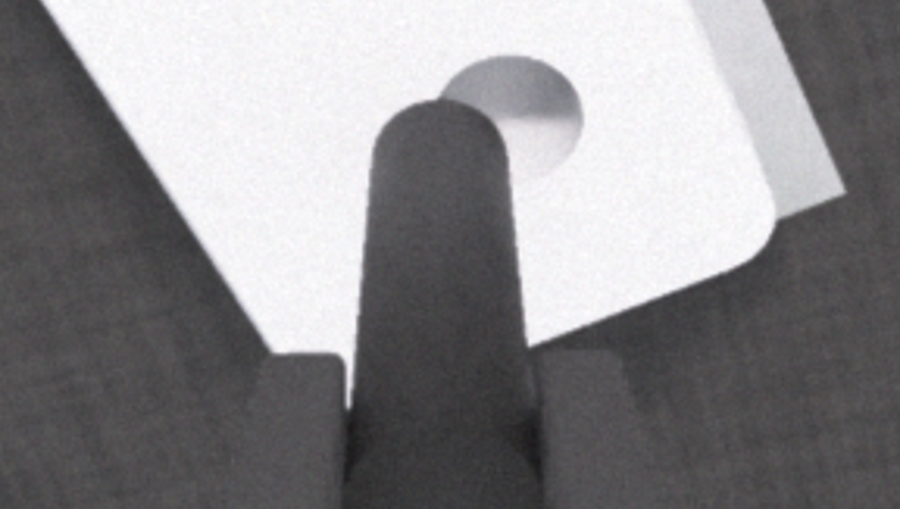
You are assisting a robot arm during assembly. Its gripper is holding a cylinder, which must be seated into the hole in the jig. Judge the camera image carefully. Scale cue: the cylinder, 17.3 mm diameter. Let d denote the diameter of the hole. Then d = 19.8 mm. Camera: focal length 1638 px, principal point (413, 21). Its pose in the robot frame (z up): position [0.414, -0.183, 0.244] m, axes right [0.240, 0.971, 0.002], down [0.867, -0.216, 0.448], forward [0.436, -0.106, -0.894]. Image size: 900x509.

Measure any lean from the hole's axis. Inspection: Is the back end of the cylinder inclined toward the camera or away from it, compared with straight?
The back end is inclined 7° toward the camera.
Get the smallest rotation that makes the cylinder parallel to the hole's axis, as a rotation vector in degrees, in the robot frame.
[1, 7, 0]
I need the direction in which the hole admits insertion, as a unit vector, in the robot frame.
[0.00, 0.00, -1.00]
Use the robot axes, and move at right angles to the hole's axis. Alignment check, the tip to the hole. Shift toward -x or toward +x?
+x
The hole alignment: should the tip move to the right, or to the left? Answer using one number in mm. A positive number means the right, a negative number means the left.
9
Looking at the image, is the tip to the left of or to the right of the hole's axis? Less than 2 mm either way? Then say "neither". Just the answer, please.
left
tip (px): (439, 162)
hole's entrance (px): (508, 121)
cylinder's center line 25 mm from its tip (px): (440, 258)
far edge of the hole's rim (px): (511, 185)
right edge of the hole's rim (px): (584, 116)
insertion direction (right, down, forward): [0.00, -0.45, 0.89]
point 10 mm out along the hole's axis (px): (512, 161)
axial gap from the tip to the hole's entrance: 10 mm
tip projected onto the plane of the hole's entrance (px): (438, 122)
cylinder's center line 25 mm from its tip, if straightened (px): (443, 281)
